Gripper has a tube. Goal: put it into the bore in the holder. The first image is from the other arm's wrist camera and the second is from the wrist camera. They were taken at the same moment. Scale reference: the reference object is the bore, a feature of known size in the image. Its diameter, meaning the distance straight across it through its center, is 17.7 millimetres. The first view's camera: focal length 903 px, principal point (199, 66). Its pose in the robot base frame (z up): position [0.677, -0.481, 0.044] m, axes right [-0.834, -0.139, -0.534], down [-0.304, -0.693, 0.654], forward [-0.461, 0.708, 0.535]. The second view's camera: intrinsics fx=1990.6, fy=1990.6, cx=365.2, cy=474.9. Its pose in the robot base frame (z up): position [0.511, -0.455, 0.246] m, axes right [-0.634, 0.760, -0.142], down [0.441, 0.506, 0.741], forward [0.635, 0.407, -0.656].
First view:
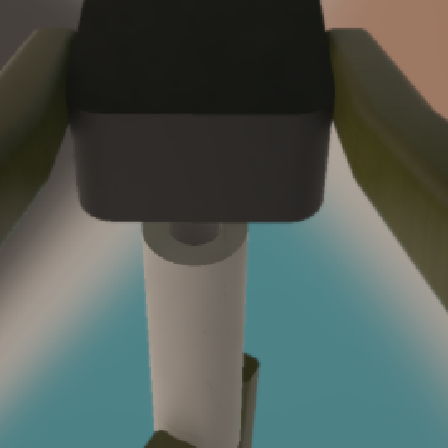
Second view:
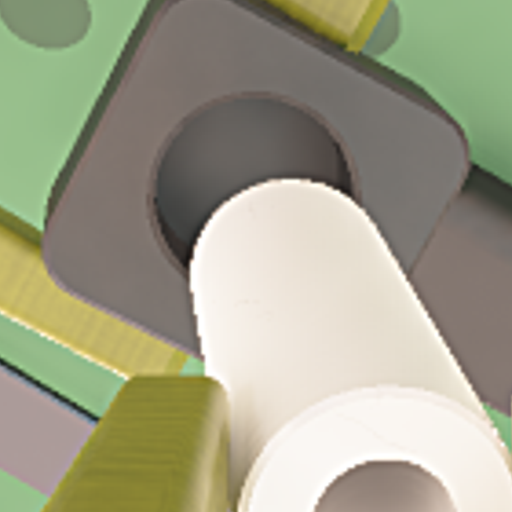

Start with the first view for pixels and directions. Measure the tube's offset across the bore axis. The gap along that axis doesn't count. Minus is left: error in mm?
-1.4 mm
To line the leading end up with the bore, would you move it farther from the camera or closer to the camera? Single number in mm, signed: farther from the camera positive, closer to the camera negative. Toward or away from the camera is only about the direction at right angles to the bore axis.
-2.5
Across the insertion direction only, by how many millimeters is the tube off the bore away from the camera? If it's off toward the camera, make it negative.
+2.5 mm
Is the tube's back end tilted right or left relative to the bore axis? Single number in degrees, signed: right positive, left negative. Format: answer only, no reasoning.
0
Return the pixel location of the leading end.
(194, 224)
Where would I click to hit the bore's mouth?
(204, 141)
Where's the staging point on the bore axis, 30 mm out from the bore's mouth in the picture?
(204, 287)
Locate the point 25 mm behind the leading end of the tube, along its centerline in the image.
(196, 329)
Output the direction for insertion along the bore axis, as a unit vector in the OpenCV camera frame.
[0.00, -0.79, -0.61]
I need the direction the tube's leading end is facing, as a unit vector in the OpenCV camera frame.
[-0.01, -0.79, -0.61]
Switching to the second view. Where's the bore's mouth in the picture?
(254, 199)
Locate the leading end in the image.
(289, 276)
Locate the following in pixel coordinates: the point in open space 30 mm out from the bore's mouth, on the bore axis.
(283, 280)
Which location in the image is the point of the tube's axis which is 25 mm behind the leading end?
(322, 363)
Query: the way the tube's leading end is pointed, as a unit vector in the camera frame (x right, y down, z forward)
[-0.12, -0.33, 0.94]
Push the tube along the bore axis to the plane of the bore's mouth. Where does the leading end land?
(271, 226)
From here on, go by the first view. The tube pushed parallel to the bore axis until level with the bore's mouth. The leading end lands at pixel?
(193, 129)
